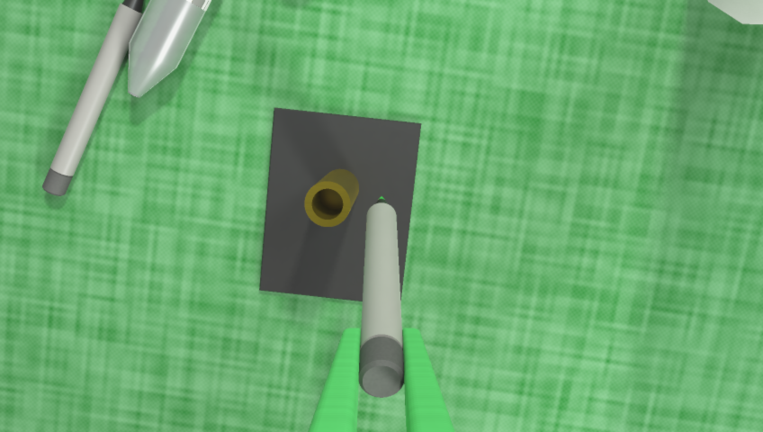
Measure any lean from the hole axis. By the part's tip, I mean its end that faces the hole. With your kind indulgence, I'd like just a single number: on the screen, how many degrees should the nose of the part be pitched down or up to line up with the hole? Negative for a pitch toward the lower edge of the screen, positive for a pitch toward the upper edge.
-15°
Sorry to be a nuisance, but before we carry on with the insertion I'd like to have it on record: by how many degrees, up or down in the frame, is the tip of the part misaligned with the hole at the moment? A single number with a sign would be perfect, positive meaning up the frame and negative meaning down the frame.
+15°
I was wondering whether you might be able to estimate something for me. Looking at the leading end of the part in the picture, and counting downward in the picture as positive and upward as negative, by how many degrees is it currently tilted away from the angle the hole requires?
-15°
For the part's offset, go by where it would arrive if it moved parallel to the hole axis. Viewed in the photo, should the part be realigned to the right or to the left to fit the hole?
Left
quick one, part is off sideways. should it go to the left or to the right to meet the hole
to the left
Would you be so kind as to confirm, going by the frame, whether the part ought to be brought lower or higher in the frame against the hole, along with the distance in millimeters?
Lower, 2.7 mm
